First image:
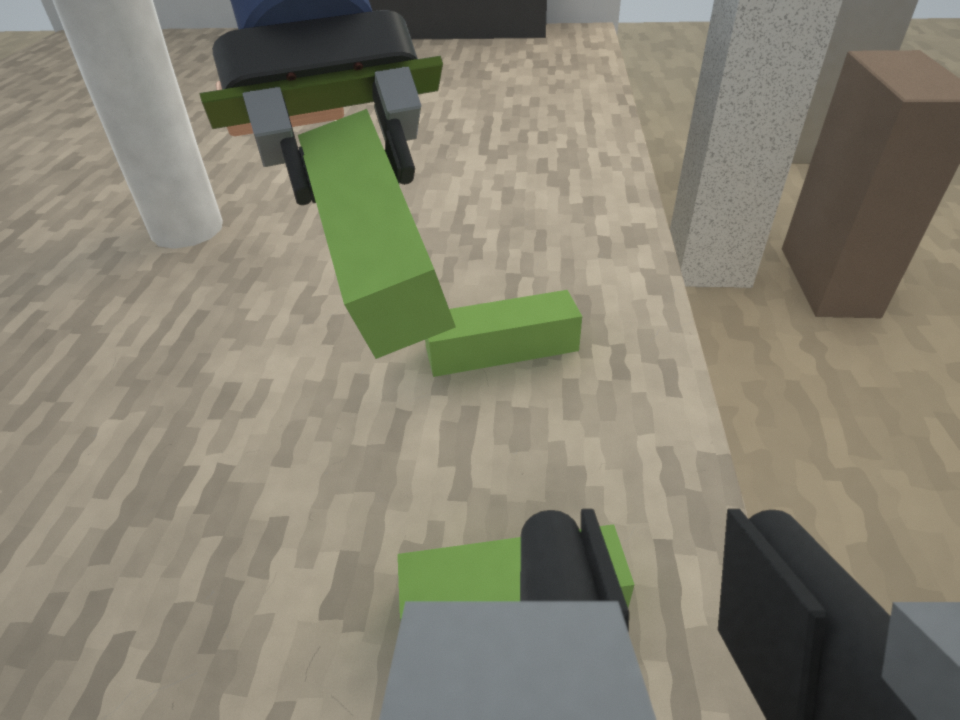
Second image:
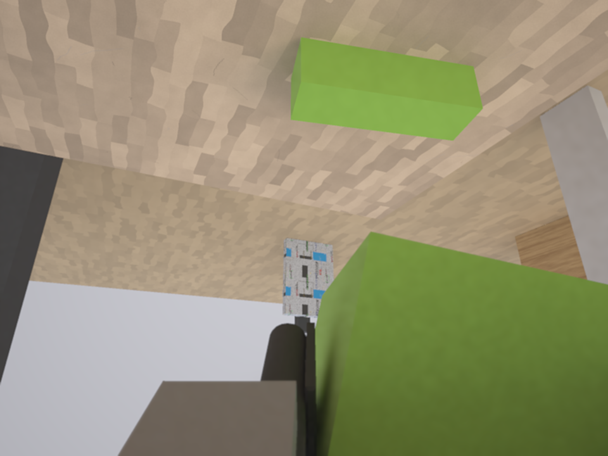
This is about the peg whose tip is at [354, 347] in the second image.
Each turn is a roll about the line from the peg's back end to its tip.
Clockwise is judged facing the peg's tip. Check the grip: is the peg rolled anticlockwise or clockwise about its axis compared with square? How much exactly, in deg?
Anticlockwise, 12.9°
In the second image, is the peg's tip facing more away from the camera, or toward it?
Away
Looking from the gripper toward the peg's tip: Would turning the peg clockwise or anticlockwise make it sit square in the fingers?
Anticlockwise
